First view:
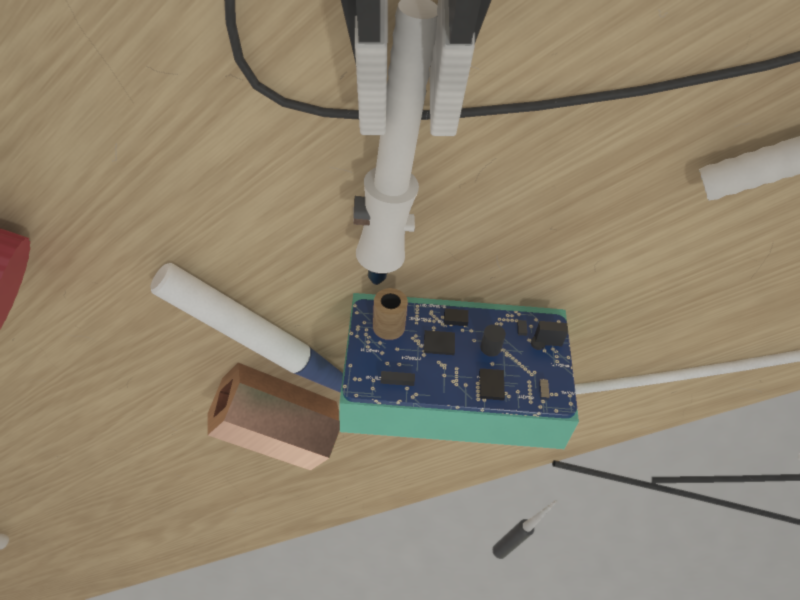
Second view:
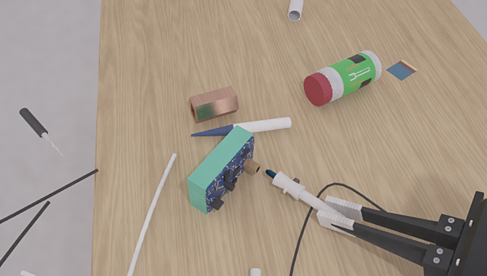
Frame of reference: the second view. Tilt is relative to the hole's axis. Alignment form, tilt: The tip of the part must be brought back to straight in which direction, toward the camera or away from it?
The tip must be brought back 2° toward the camera.
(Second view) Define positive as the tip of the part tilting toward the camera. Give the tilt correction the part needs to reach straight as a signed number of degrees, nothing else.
2
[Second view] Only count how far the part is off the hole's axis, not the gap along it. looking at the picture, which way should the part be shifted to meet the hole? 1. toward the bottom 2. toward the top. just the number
1
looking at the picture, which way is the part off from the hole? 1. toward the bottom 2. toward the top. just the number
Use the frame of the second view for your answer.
2
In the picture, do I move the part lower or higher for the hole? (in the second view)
Move it lower in the picture.
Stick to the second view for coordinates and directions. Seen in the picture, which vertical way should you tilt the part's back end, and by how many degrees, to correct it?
Up, 3°
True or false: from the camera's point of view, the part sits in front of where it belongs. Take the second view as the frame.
False
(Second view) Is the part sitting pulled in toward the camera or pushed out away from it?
Pushed out away from the camera, 5 mm.
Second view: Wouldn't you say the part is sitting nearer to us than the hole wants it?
No
